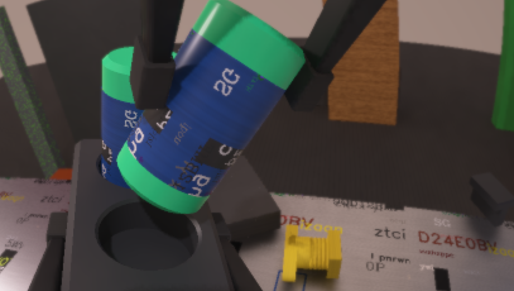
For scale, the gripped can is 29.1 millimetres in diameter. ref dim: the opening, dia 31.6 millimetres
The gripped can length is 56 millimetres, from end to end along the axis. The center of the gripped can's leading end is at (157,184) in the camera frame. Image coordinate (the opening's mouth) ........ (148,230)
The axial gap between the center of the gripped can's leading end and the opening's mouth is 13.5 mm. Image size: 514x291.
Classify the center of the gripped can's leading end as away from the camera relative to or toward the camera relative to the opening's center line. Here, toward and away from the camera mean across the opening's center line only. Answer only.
away
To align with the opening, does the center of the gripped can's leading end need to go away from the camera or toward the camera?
toward
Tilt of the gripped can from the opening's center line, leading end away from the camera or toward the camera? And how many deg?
toward, 8°
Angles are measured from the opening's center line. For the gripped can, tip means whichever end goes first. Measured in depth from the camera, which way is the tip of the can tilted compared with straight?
Toward the camera
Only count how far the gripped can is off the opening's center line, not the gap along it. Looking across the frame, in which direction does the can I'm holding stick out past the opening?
To the right.
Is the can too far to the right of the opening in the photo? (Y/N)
Y
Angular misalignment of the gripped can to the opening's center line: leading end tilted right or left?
left
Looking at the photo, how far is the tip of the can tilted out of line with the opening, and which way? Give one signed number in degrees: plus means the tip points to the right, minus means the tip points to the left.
-25°
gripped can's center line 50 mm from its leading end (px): (250,41)
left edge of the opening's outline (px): (98,224)
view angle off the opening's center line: 48°
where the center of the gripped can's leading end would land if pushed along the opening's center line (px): (153,218)
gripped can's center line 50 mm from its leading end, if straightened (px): (171,17)
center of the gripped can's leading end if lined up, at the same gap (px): (152,196)
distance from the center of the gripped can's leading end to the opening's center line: 5.9 mm
